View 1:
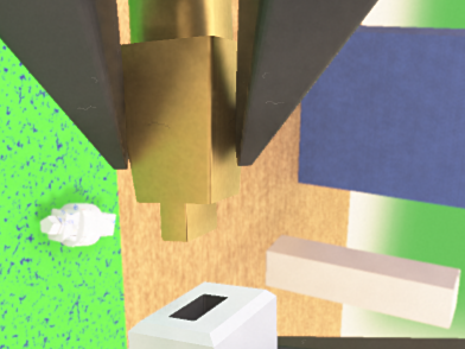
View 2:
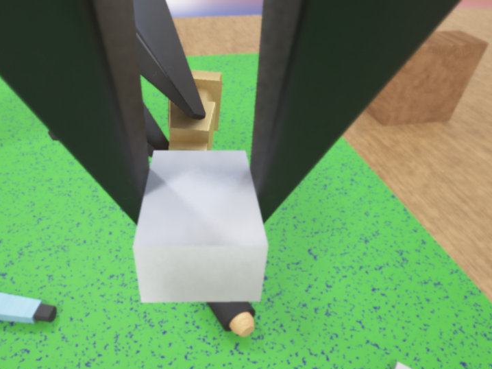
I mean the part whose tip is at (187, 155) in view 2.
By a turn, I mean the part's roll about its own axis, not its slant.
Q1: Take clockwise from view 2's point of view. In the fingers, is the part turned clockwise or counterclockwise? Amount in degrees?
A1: 25.4 degrees counterclockwise
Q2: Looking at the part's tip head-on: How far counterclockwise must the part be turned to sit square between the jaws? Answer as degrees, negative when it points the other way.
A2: -25.4
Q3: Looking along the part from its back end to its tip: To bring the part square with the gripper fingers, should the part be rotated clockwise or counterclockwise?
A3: counterclockwise
